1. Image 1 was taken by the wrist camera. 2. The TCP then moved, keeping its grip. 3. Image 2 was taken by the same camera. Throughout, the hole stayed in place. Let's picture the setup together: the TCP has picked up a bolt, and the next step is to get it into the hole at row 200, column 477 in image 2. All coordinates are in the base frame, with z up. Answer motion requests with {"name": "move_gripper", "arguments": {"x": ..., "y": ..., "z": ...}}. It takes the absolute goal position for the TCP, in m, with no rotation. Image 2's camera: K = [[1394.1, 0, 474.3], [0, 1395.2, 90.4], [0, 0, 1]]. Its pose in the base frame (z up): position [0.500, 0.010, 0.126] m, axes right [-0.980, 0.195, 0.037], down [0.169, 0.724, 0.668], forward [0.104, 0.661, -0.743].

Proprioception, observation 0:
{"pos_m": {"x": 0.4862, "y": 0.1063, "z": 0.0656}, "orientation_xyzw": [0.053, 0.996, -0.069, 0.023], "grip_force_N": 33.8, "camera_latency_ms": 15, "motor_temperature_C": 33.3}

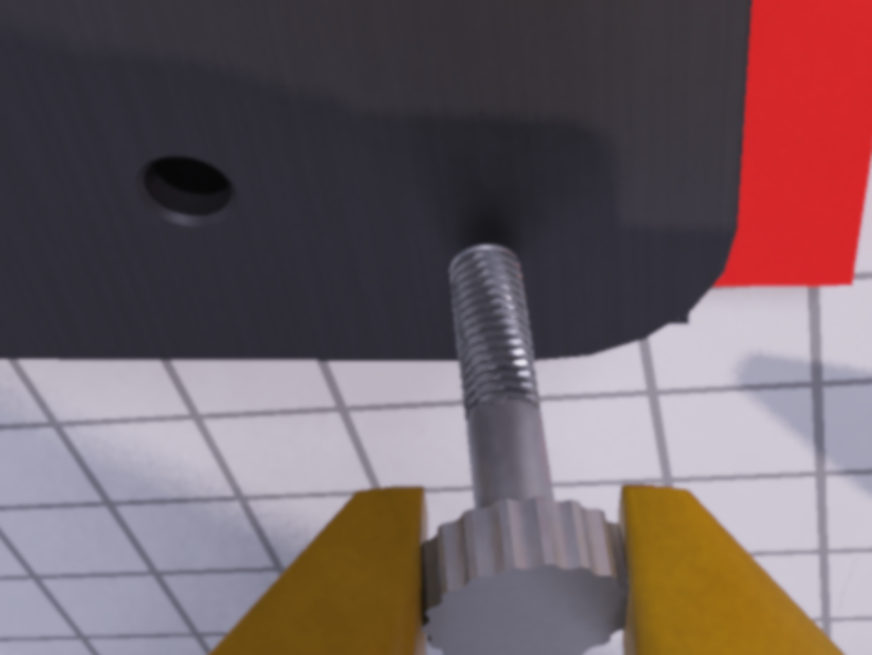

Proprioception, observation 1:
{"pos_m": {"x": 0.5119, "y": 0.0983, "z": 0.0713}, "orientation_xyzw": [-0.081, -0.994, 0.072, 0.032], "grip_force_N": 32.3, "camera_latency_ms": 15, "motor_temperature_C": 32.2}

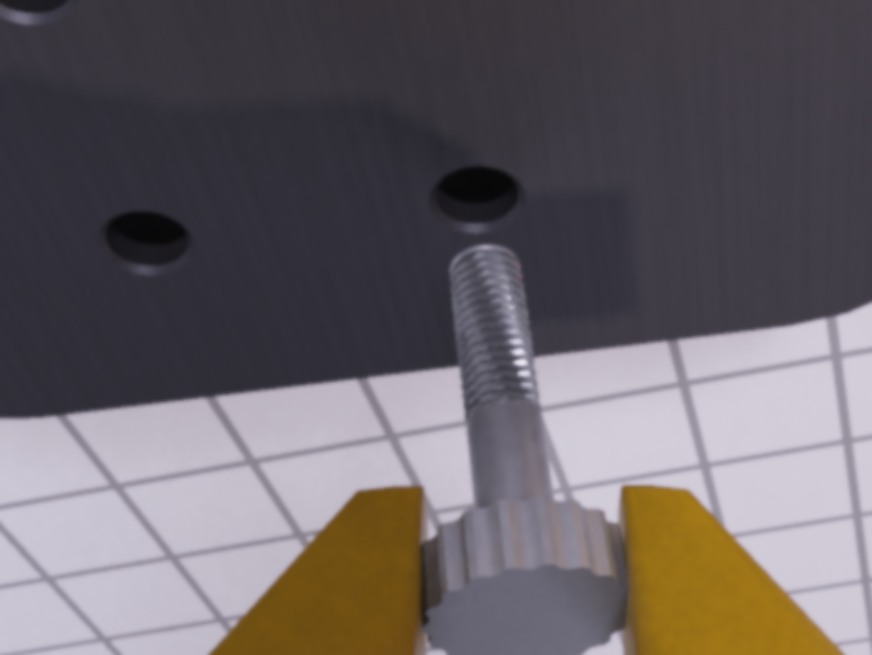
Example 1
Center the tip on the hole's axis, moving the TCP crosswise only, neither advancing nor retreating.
{"name": "move_gripper", "arguments": {"x": 0.5121, "y": 0.0975, "z": 0.0713}}

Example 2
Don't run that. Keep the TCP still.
{"name": "move_gripper", "arguments": {"x": 0.5119, "y": 0.0983, "z": 0.0713}}

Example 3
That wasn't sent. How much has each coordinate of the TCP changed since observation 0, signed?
{"x": 0.0257, "y": -0.0080, "z": 0.0057}

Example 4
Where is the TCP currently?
{"x": 0.5119, "y": 0.0983, "z": 0.0713}
